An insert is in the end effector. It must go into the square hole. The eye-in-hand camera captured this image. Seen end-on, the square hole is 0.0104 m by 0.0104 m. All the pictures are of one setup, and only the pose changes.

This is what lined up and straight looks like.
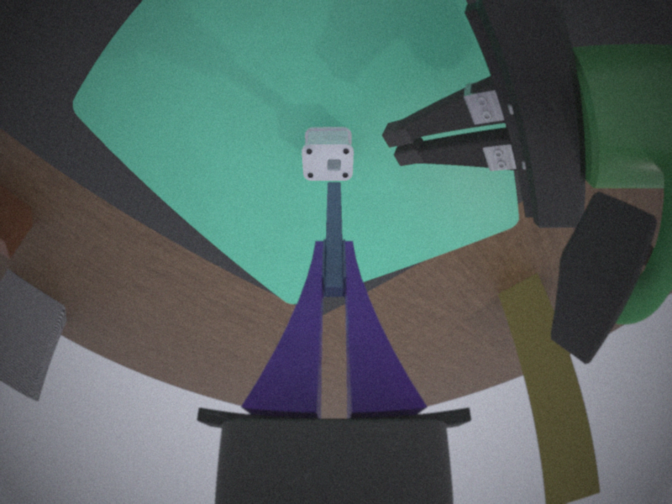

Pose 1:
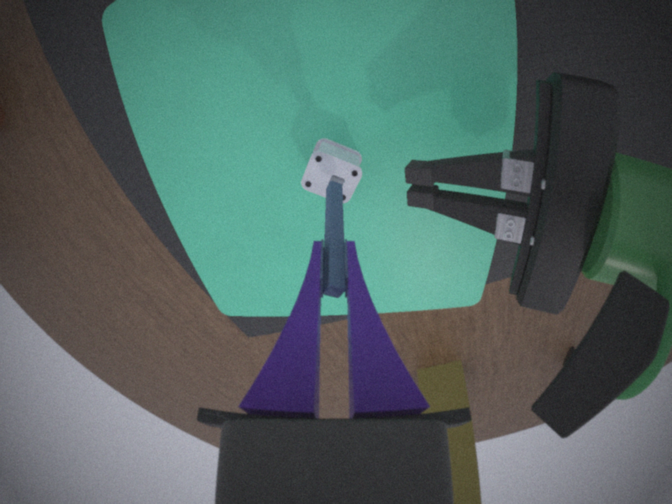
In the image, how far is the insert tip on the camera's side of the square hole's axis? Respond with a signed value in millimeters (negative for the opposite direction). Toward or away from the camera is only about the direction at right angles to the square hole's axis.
1.7
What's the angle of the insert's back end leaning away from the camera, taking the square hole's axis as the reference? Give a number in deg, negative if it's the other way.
8
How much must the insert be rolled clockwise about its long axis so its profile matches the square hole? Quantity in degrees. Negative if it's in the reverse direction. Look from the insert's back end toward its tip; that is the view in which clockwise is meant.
-2

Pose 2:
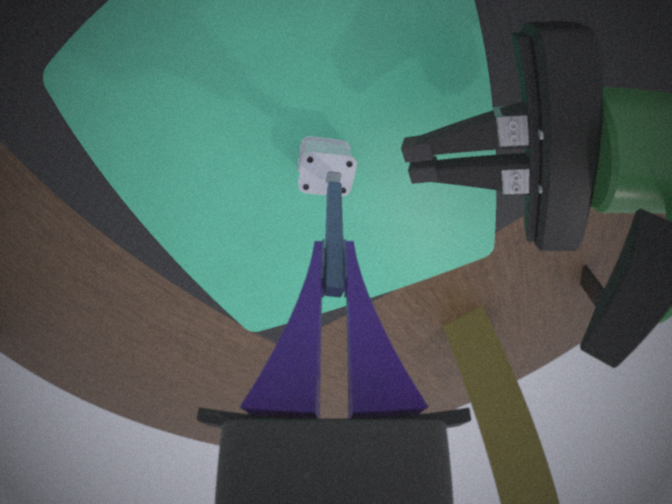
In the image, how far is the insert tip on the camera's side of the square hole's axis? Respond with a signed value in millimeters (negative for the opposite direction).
-2.2
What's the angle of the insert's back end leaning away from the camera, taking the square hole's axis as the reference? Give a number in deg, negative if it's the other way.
4
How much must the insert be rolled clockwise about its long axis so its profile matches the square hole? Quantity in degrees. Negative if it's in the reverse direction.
0

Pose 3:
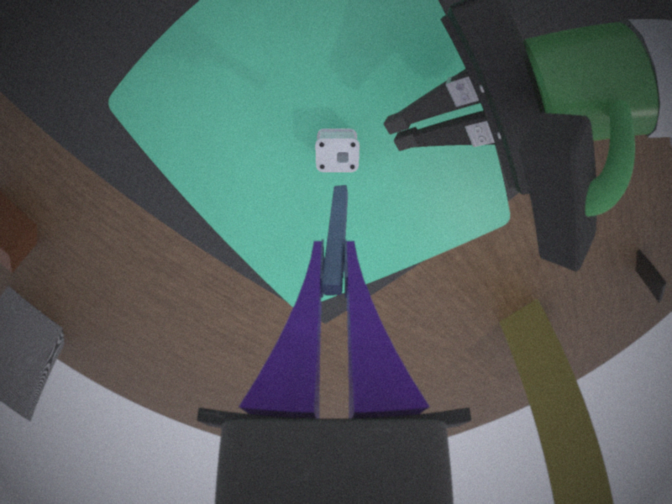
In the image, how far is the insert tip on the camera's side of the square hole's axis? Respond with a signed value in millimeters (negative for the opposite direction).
1.8
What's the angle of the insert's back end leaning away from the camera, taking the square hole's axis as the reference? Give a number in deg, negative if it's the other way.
5
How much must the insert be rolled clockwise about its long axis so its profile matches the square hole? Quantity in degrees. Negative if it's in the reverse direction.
9

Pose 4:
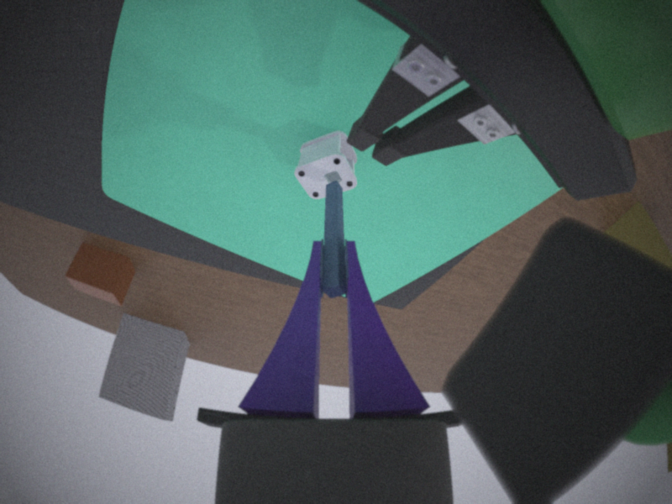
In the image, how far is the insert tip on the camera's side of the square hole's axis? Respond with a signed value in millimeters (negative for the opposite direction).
-1.1
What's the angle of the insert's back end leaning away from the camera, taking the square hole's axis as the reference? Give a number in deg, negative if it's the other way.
-5
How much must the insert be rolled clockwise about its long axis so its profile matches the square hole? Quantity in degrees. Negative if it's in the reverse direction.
5

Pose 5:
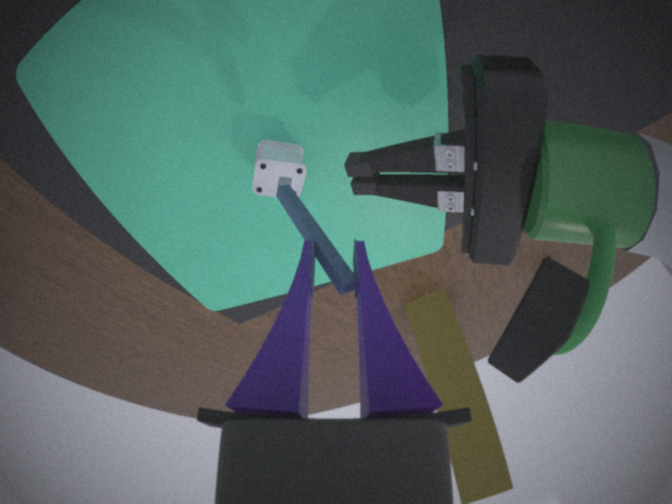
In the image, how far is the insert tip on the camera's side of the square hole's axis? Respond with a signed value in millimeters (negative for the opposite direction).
11.8
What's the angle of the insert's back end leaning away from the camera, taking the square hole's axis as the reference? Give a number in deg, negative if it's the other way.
1
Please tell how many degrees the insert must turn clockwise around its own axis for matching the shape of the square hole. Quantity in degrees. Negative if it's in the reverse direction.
0

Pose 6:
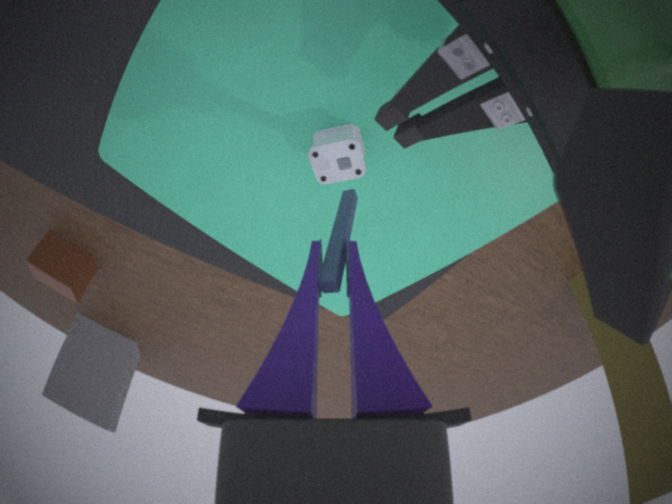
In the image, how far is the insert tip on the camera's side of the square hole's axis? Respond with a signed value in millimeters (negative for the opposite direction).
-11.9
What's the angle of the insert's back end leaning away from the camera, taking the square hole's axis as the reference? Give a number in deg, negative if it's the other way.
-4
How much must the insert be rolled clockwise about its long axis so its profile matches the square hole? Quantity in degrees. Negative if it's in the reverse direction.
4

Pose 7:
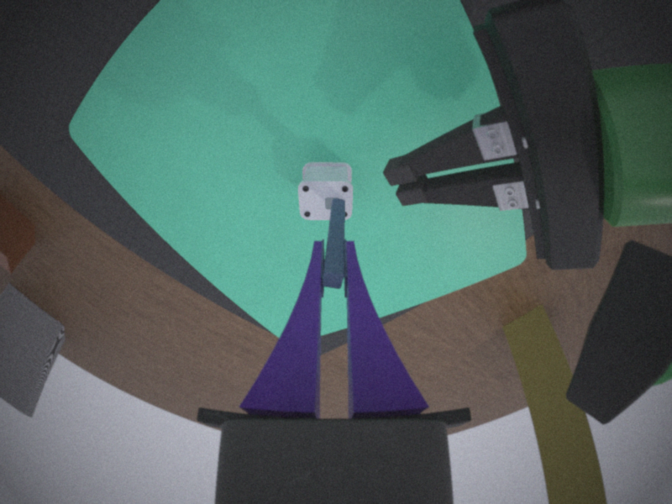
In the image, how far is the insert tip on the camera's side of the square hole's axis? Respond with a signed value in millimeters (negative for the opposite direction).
0.3
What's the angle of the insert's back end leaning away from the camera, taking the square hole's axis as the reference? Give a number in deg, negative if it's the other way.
-8
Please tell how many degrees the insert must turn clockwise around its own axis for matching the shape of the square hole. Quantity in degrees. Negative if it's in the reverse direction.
-10
